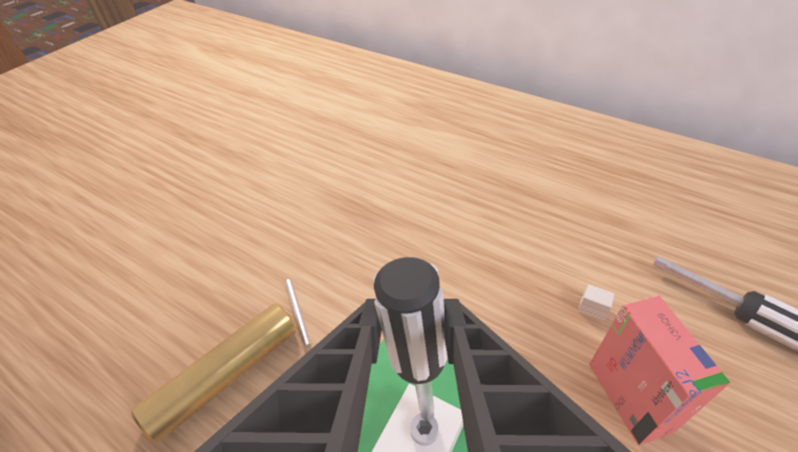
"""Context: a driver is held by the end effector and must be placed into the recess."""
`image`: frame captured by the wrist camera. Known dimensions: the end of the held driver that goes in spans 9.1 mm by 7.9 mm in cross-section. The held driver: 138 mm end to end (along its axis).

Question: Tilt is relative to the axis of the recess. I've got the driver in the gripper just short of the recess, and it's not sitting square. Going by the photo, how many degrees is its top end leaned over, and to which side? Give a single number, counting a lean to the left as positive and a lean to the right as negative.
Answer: 4°
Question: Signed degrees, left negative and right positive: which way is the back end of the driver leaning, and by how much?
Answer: -4°
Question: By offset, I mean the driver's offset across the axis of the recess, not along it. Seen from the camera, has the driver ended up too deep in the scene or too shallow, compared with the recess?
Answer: Too deep
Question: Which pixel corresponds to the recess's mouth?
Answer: (424, 427)
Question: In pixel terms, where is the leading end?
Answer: (427, 414)
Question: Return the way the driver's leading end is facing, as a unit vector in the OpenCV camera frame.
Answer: [0.11, 0.68, 0.72]
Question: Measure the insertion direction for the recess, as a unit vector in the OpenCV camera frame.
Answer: [0.04, 0.68, 0.73]
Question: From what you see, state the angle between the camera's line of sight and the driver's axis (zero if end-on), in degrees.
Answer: 21
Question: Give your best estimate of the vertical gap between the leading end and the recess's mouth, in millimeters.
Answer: 0.4
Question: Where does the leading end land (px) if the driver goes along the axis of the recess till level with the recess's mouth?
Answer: (427, 414)
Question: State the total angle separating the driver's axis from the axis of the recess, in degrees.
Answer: 4
